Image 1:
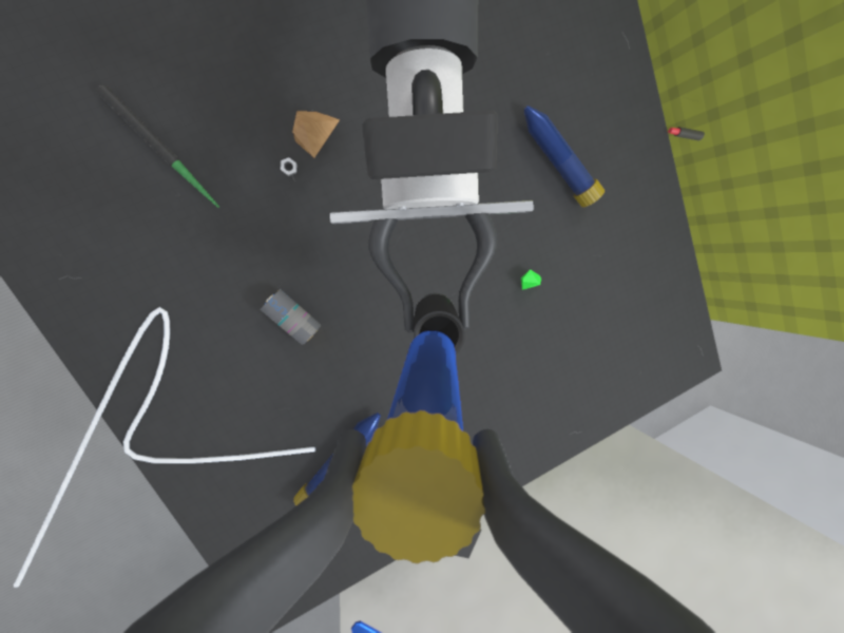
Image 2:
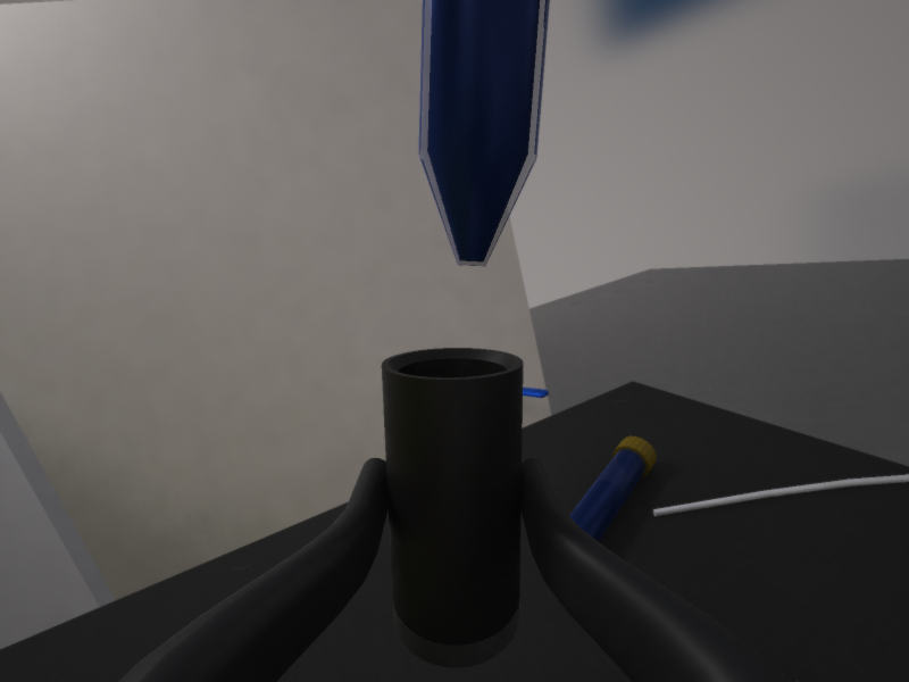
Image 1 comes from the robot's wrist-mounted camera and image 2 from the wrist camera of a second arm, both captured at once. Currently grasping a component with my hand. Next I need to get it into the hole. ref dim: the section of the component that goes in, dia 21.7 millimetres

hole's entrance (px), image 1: [439, 336]
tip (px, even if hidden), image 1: [432, 341]
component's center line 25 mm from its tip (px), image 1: [431, 357]
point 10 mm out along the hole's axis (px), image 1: [440, 341]
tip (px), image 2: [471, 265]
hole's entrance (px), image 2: [452, 360]
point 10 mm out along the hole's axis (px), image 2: [451, 313]
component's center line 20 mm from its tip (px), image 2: [477, 155]
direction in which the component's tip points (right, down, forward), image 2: [-0.05, 0.98, 0.20]
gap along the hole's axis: 19.6 mm
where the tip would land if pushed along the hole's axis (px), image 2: [472, 364]
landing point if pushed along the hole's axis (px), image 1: [431, 331]
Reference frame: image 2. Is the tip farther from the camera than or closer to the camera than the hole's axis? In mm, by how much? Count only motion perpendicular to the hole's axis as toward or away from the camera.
3.1 mm closer
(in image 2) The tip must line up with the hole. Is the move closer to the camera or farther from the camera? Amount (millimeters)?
3.1 mm farther
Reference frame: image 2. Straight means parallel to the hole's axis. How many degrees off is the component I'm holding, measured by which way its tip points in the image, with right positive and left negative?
-4°
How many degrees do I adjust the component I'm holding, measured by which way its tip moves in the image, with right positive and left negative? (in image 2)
4°
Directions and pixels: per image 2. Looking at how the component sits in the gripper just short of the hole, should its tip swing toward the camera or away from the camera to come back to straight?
Its tip should swing 2° toward the camera.
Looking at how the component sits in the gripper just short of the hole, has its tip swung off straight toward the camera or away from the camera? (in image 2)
Its tip has swung 2° away from the camera.
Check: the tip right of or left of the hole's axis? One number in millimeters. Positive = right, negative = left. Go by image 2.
4.1
